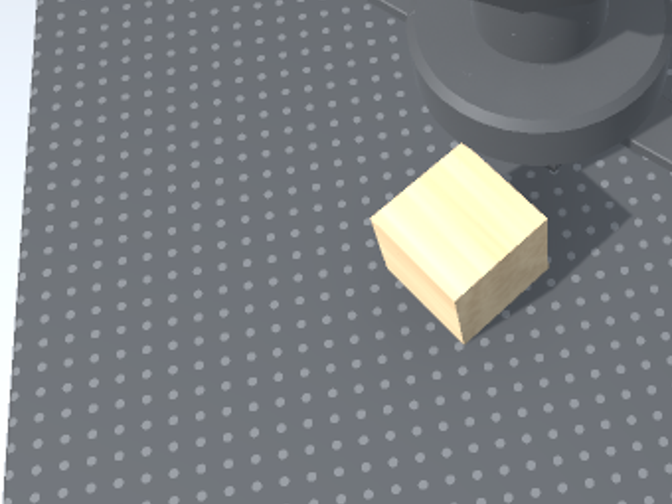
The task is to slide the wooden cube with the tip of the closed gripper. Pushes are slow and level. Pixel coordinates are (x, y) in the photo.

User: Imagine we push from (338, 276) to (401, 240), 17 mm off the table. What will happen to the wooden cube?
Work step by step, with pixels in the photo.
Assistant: In the photo, it goes mostly right.
The center of mass is at (463, 244). Projected to the push's height, it's at (464, 248).
The push's line passes above the center of mass.
Pushing right, above the center of mass, turns it clockwise.
Answer: It slides, and turns clockwise by about 10° (seen from above).
